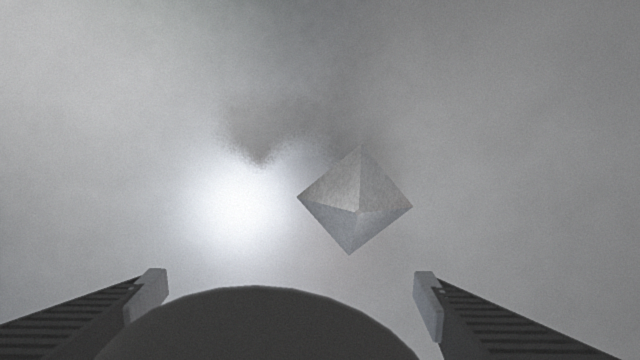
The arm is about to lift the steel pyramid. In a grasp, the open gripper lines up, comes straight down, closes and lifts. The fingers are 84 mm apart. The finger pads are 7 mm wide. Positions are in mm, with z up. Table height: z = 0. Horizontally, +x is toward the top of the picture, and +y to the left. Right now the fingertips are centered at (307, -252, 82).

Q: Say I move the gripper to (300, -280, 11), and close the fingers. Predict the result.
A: It slips out of the fingers as they lift.

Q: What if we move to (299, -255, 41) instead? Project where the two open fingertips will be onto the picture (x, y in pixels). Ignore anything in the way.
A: (214, 249) and (394, 250)

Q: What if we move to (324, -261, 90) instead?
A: (180, 244) and (452, 247)

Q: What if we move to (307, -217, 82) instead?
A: (67, 281) and (311, 283)

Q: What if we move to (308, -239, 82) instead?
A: (131, 276) and (376, 279)

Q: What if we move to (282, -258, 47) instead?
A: (221, 290) and (404, 292)

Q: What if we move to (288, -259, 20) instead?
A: (235, 251) and (393, 253)
